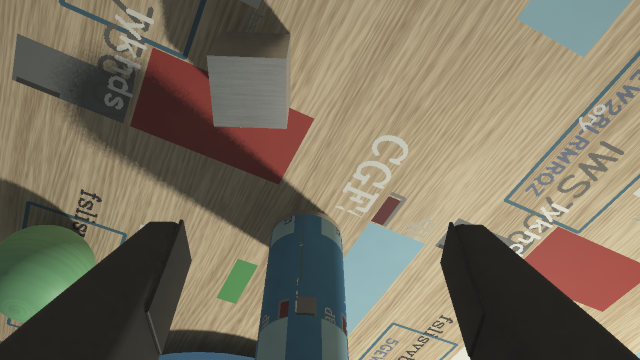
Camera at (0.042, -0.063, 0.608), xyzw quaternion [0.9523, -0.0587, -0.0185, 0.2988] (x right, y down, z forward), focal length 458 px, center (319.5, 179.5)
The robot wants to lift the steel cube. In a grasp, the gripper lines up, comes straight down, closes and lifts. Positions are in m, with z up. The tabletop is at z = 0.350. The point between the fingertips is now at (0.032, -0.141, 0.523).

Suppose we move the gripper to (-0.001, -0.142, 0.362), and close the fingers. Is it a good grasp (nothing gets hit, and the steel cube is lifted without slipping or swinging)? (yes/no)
yes

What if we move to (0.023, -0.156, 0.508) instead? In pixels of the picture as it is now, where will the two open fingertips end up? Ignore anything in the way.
(187, 246) and (403, 248)

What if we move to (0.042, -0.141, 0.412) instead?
(270, 69) and (413, 71)
